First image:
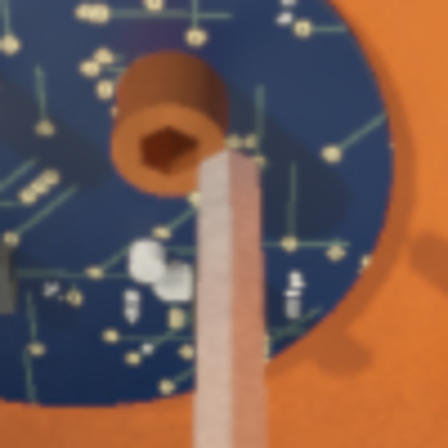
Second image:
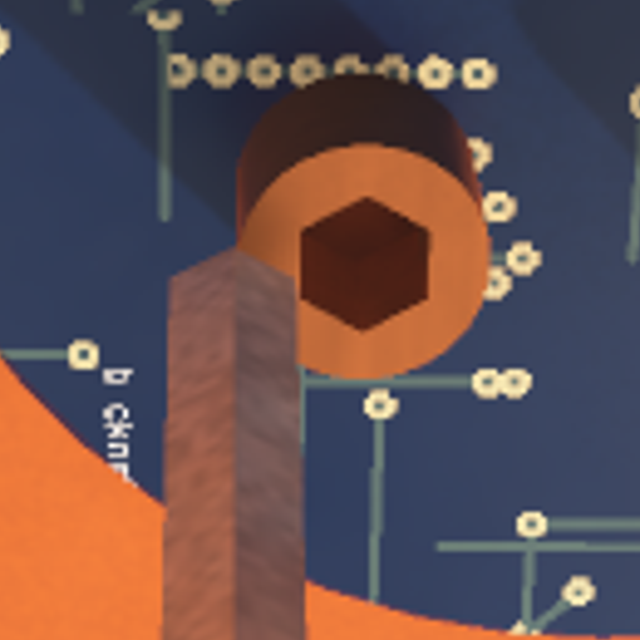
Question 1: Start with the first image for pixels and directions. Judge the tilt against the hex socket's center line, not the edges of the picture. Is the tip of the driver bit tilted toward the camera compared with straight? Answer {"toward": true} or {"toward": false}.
{"toward": false}

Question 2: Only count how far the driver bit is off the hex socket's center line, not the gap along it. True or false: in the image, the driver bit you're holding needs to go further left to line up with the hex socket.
True
